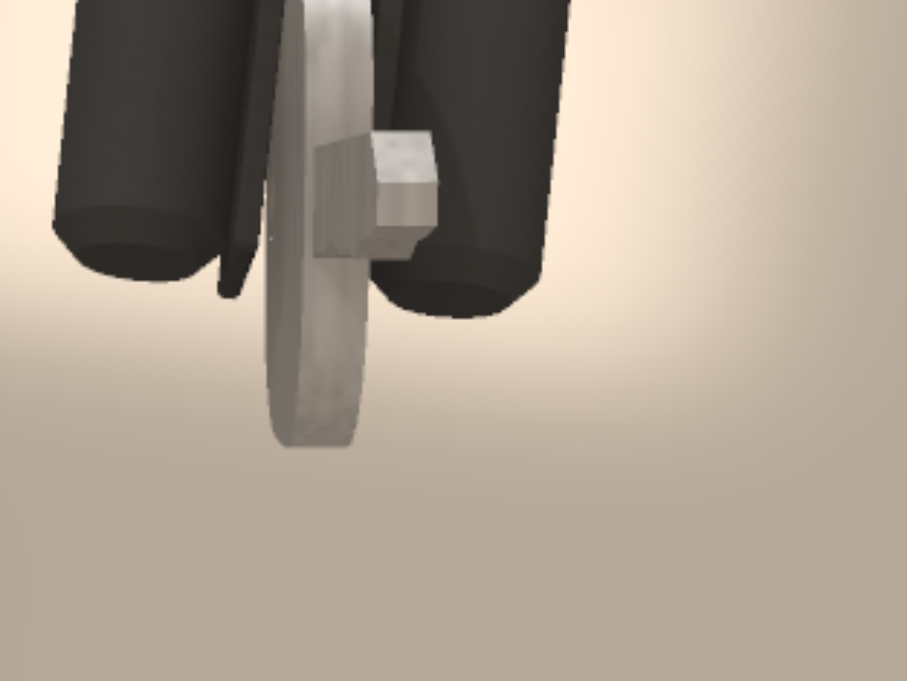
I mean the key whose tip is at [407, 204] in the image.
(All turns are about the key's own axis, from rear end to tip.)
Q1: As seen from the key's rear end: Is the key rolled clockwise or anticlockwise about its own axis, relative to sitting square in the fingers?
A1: clockwise
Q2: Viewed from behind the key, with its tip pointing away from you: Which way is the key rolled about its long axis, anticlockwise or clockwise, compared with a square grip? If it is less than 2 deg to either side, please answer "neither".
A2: clockwise
